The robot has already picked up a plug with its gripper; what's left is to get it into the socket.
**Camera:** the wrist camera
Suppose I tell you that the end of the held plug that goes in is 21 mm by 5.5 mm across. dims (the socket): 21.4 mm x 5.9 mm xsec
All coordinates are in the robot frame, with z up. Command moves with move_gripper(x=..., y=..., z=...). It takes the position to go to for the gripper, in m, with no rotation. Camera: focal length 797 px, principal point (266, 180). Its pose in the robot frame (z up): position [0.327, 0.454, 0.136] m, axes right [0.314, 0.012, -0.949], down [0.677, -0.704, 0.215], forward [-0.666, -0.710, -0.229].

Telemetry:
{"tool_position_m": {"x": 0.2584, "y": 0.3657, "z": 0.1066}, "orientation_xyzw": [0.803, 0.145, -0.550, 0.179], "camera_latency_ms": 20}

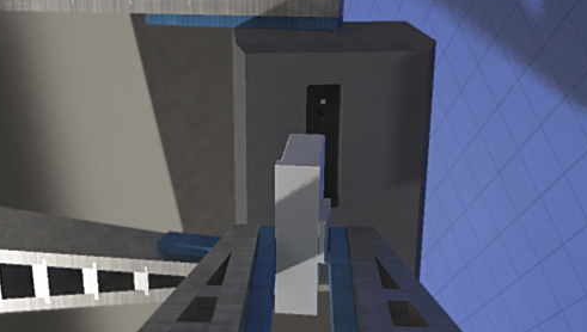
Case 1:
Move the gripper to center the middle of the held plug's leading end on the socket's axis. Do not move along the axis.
move_gripper(x=0.2569, y=0.3708, z=0.1024)

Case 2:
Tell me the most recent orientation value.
[0.803, 0.145, -0.550, 0.179]
